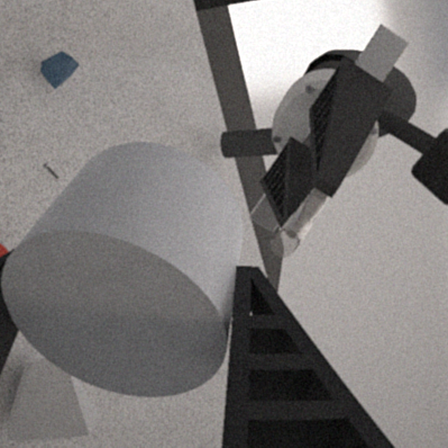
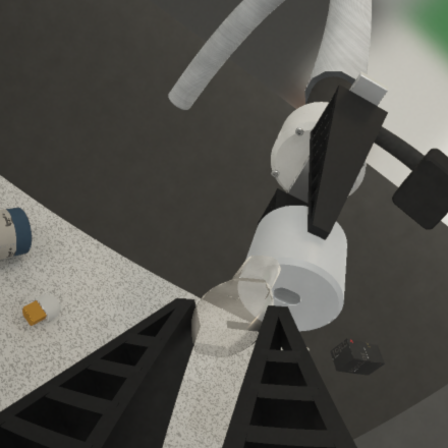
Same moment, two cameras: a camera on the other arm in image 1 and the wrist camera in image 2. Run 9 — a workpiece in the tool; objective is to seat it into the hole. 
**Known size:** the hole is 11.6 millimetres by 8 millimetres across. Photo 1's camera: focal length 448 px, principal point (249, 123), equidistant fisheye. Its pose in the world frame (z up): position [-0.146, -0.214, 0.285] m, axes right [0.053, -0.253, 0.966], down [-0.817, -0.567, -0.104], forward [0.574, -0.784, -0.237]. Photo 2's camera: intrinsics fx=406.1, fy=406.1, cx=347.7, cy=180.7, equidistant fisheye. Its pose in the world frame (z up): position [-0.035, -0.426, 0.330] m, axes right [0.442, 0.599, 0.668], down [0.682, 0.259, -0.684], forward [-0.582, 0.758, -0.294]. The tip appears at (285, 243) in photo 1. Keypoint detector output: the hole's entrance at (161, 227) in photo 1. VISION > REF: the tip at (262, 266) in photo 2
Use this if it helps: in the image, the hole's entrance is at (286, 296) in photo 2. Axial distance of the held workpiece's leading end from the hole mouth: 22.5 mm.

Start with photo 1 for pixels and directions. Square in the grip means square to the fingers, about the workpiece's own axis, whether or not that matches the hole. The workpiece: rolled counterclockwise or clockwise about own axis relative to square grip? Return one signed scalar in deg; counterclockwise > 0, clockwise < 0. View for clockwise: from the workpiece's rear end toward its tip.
-1

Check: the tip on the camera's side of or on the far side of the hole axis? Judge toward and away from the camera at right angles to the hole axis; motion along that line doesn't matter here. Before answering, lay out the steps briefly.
Photo 1: tip at (285, 243), hole at (161, 227)
Photo 2: tip at (262, 266), hole at (286, 296)
Let g be the gap along the axis, d the offset away from photo 1's camera, and s the offset to the right in photo 1
s ≈ 34.4 mm
In photo 1 it looks 9.5 mm out along the axis: 0.61 g - 0.77 d + 0.2 s = 9.5
In photo 2 it looks -9.0 mm across the axis (right is positive): -0.99 d + 0.15 s = -9.0
Solving: g = 22.3 mm, d = 14.3 mm
Final answer: far side

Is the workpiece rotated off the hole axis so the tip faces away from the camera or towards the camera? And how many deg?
towards, 8°

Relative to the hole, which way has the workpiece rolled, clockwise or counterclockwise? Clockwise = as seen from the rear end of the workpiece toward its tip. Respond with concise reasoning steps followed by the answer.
Across its tip, its midline runs from (275, 236) to (294, 250)
Matched to the hole, that would run from (274, 241) to (296, 246)
So it's rolled about 29° counterclockwise
Final answer: counterclockwise

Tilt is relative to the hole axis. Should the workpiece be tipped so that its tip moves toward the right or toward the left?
Its tip should move toward the right.

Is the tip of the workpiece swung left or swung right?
It's swung left.
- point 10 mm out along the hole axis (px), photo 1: (170, 206)
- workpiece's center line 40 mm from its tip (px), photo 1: (314, 202)
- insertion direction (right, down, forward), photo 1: [-0.07, 0.36, -0.93]
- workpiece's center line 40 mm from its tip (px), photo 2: (220, 334)
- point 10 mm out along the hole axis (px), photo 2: (283, 315)
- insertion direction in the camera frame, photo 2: [0.04, -0.51, 0.86]
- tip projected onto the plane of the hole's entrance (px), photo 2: (275, 223)
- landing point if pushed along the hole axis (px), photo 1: (285, 292)

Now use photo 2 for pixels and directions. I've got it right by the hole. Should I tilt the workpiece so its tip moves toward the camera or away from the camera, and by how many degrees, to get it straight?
Tip toward the camera, 19°

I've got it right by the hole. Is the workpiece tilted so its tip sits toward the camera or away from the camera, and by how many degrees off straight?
Tip away from the camera, 19°

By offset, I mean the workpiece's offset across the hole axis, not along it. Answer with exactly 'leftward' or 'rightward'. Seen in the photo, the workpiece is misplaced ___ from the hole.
leftward

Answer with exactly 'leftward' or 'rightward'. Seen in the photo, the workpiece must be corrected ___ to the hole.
rightward
